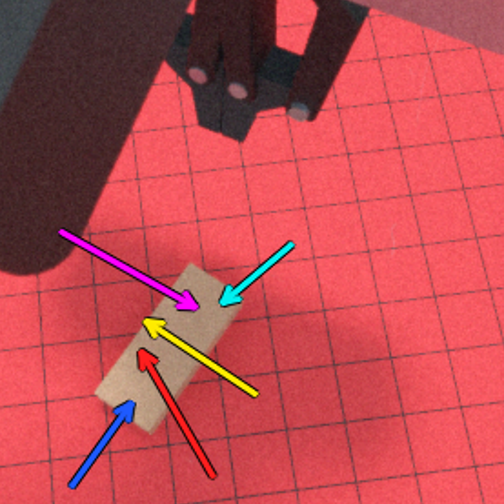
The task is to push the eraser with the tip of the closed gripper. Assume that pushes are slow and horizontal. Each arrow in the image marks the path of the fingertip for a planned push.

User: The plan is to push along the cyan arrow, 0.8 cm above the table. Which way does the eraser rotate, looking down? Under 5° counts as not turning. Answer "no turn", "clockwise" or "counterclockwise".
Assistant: no turn
